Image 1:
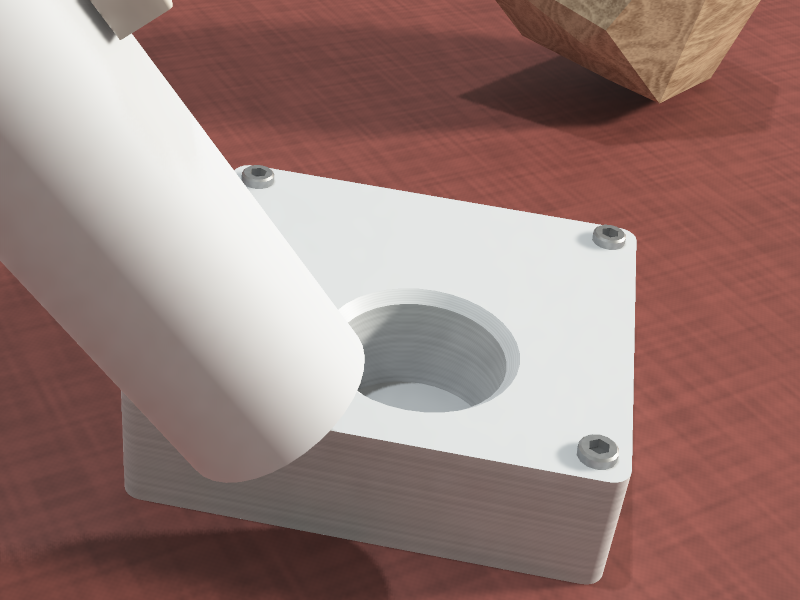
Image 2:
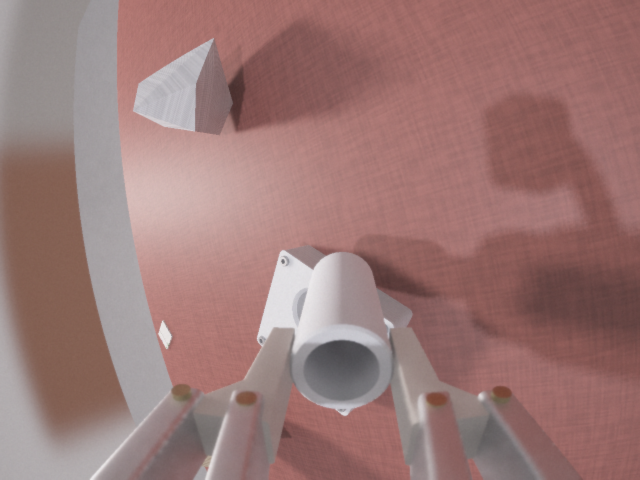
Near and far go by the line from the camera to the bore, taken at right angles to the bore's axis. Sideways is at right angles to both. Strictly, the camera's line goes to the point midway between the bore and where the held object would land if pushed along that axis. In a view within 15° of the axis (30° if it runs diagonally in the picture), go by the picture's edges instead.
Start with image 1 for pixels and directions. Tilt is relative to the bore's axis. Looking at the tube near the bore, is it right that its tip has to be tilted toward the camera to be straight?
Yes

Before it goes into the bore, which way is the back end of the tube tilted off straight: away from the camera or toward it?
The back end is tilted 5° toward the camera.

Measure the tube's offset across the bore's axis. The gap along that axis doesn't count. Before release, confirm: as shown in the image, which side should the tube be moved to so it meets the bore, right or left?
Right

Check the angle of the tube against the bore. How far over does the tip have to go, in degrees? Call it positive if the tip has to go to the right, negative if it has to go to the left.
-34°

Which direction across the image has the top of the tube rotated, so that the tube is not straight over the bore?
Left

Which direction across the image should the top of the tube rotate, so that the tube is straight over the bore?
Right

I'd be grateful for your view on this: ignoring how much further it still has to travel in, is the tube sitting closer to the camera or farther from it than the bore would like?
closer

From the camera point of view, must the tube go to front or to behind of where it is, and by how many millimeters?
To behind, 35.5 mm

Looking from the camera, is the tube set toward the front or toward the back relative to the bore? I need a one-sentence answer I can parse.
It is set toward the front.
